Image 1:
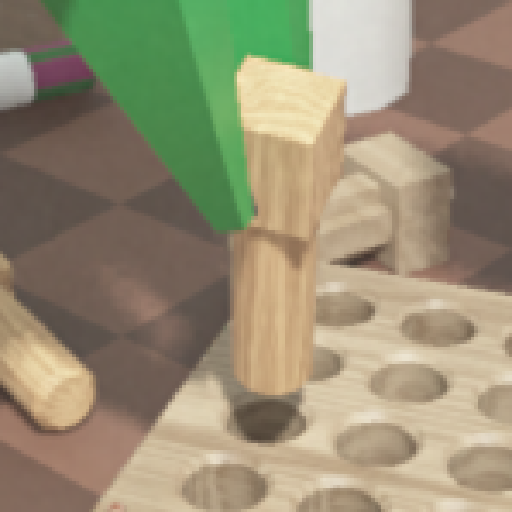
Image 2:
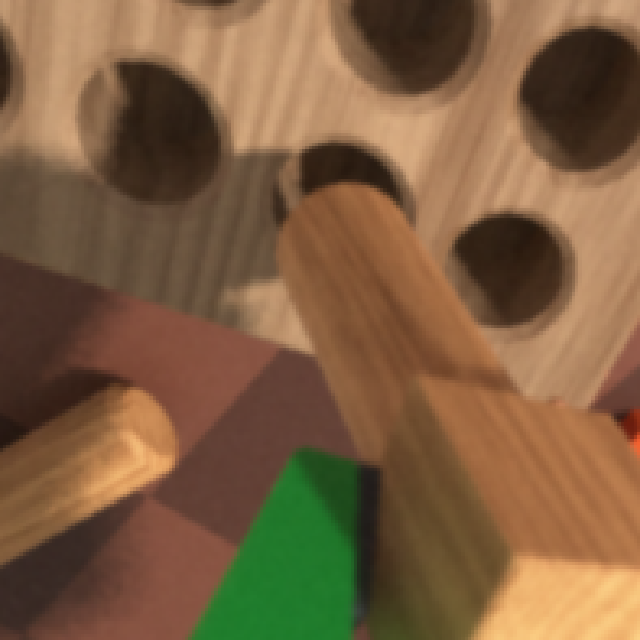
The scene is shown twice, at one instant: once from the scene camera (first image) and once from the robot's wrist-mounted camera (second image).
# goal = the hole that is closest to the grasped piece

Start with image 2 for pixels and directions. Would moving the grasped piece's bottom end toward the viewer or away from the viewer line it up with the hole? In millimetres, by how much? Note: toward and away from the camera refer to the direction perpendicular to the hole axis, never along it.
1.5 mm away
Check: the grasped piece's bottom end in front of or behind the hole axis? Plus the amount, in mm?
1.5 mm in front
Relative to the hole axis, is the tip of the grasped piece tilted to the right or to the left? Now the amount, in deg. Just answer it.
14 deg left
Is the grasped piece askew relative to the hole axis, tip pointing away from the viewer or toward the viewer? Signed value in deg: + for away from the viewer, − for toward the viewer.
2
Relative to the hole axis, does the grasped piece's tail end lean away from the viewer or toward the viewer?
toward
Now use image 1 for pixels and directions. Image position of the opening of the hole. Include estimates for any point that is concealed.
(266, 416)
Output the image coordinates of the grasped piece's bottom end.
(272, 371)
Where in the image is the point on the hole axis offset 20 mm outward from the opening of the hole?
(265, 340)
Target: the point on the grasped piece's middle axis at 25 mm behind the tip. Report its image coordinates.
(274, 290)
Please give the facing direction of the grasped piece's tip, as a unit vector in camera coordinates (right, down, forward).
[-0.01, 0.76, 0.65]
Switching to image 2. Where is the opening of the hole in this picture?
(338, 214)
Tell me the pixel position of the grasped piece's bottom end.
(341, 246)
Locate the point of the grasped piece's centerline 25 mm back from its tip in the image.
(395, 344)
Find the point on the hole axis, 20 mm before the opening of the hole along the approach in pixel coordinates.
(338, 287)
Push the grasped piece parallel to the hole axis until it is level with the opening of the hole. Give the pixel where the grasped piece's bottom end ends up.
(341, 204)
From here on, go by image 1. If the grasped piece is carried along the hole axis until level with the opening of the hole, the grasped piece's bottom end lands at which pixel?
(272, 417)
